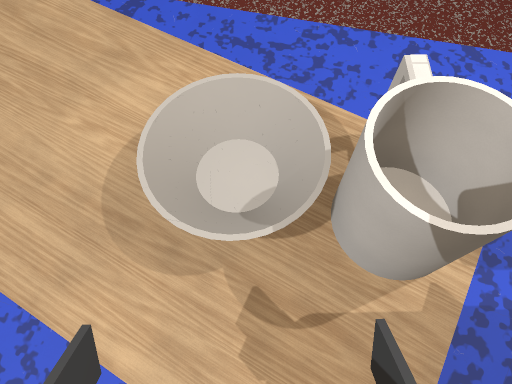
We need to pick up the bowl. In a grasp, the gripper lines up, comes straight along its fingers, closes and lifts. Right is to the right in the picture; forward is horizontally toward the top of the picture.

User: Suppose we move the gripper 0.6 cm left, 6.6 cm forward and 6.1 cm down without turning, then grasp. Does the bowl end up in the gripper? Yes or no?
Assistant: No
